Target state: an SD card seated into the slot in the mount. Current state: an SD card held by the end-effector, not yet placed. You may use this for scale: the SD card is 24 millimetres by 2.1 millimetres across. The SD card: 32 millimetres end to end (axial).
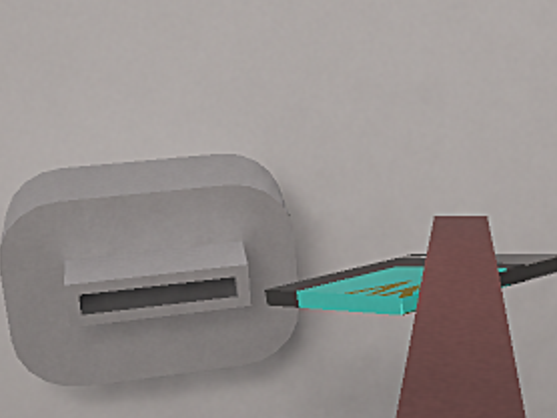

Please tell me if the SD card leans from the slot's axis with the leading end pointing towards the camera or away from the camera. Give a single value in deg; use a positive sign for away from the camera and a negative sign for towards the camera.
18
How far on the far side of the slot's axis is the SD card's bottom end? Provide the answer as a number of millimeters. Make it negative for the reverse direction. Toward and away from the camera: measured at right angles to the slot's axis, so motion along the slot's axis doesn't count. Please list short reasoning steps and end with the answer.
Leading end at (342, 278), slot at (159, 295)
Gap along the axis ≈ 39.8 mm
Pushed straight in, it lands at (300, 176)
Its miss has a component of 85.0 px towards the camera
Scale that way ≈ 5.48 px/mm
Offset = 85.0 / 5.48 = 15.5 mm
=> -15.5
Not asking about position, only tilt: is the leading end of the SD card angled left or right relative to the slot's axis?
Left
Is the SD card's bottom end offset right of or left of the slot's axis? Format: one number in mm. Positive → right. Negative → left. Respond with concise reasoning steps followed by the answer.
Leading end at (342, 278), slot at (159, 295)
Gap along the axis ≈ 39.8 mm
Pushed straight in, it lands at (300, 176)
Its miss has a component of 164.5 px right
Scale that way ≈ 6.11 px/mm
Offset = 164.5 / 6.11 = 26.9 mm
=> 26.9
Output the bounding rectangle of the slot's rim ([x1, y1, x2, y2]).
[78, 276, 238, 315]
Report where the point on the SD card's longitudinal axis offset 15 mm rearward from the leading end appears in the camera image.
(403, 280)
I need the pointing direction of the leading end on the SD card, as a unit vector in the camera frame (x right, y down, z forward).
[-0.59, 0.03, 0.80]
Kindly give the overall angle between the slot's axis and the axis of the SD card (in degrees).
31 degrees
